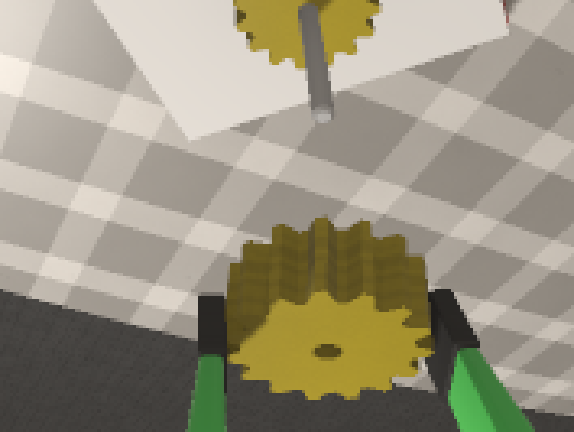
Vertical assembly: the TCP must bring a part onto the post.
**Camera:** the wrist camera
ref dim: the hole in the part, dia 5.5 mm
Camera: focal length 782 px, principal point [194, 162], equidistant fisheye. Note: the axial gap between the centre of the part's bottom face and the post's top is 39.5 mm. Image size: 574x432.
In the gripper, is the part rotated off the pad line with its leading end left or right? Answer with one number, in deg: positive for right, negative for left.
6
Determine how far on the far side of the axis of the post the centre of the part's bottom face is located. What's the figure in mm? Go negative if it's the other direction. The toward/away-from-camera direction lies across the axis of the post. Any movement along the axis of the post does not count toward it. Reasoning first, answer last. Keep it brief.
Leading end at [328, 281], post at [323, 117]
Gap along the axis ≈ 39.5 mm
Pushed straight on, it lands at [312, 139]
Its miss has a component of 20.4 px away from the camera
Scale that way ≈ 3.22 px/mm
Offset = 20.4 / 3.22 = 6.3 mm
=> 6.3
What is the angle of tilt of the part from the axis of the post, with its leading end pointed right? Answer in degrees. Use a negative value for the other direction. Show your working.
Leading end at [328, 281]
10 mm back along its center line: [327, 324]
If it were straight, that would be at [332, 324]
The difference has a component of 4.7 px left
At about 5.34 px/mm, that's 4.7 / 5.34 = 0.9 mm
Its rear end leans asin(0.9 / 10) = 5° that way, so its leading end points right
=> 5
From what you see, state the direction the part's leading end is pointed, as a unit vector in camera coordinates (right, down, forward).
[0.11, -0.72, 0.69]
